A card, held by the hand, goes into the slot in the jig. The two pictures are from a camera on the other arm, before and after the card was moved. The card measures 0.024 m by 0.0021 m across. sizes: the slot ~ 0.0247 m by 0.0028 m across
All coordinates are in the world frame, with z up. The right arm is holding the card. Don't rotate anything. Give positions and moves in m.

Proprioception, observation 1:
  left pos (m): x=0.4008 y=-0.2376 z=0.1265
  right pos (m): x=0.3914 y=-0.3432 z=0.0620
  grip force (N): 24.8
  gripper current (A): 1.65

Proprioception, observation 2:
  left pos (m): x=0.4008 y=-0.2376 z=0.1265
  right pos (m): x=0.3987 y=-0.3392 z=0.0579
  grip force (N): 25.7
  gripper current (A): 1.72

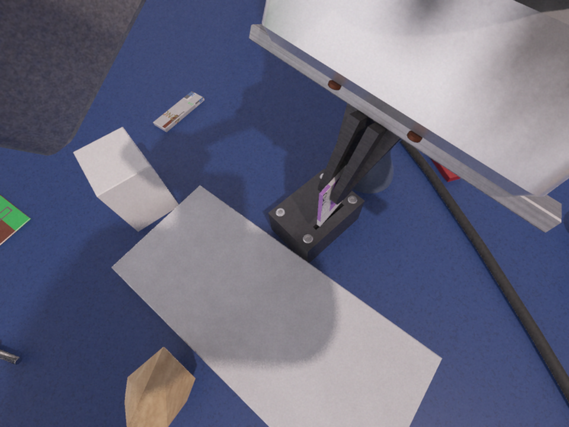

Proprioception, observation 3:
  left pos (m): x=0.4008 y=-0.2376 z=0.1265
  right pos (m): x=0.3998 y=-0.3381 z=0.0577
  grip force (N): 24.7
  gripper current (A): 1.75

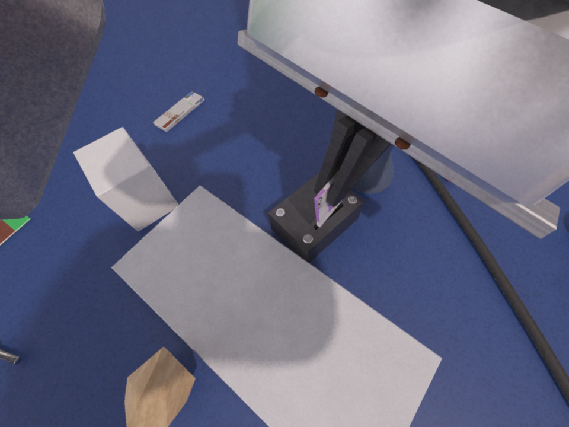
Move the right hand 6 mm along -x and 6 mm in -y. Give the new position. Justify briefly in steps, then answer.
Now at x=0.3998 y=-0.3381 z=0.0577
Move by x=-0.0060 y=-0.0060 z=0.0000
x: 0.3998 - 0.0060 = 0.3938
y: -0.3381 - 0.0060 = -0.3441
z: 0.0577 + 0.0000 = 0.0577
So: x=0.3938 y=-0.3441 z=0.0577

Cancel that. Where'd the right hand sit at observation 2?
x=0.3987 y=-0.3392 z=0.0579
